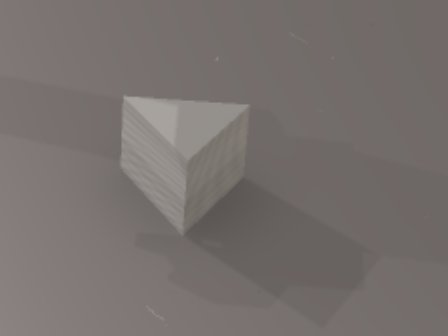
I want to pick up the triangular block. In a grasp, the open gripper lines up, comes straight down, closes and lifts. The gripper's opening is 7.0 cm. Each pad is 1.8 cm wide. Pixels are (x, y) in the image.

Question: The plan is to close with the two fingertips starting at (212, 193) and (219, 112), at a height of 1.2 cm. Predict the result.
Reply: A finger hits the triangular block on the way in.
